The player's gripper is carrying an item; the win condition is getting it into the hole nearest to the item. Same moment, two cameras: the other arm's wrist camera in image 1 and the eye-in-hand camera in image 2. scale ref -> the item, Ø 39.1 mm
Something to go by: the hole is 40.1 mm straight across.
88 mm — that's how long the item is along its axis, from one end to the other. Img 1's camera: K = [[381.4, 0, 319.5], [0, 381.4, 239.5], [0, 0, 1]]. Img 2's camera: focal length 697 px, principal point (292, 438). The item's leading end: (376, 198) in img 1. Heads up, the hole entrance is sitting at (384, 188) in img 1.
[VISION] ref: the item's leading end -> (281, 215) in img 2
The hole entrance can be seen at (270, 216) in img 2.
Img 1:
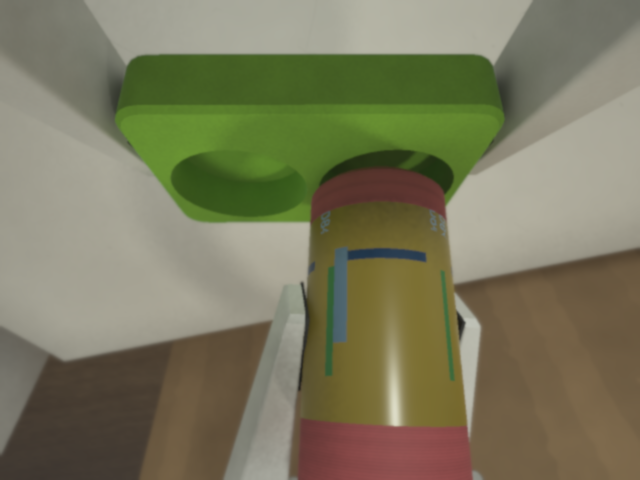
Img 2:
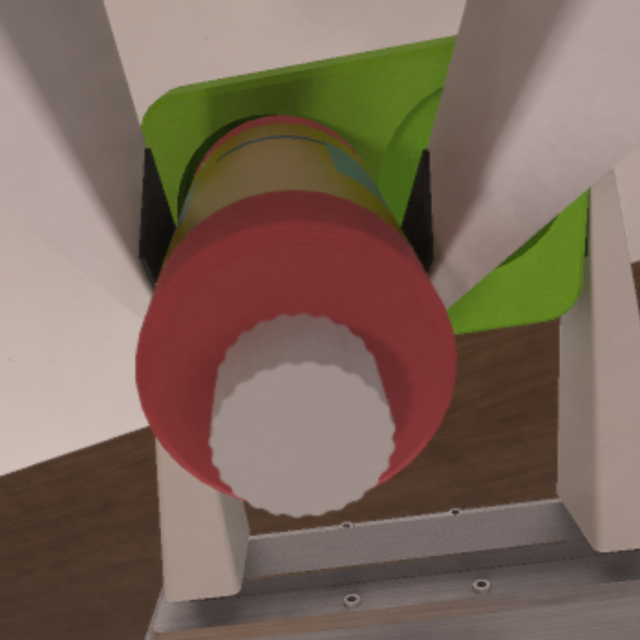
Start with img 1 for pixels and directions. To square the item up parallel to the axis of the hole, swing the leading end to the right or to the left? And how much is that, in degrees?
Left, 2.3 degrees

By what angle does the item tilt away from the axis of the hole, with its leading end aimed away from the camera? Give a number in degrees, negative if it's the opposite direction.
+1.1
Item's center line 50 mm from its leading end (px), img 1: (380, 374)
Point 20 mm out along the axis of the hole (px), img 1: (389, 250)
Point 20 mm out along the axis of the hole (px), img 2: (267, 244)
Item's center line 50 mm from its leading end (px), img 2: (290, 307)
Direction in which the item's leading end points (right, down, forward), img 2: [-0.04, -0.55, 0.84]
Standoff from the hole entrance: 3.2 mm
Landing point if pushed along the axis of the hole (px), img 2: (282, 211)
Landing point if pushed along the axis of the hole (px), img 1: (375, 189)

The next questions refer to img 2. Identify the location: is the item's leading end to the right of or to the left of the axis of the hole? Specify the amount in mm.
Right, 2.5 mm
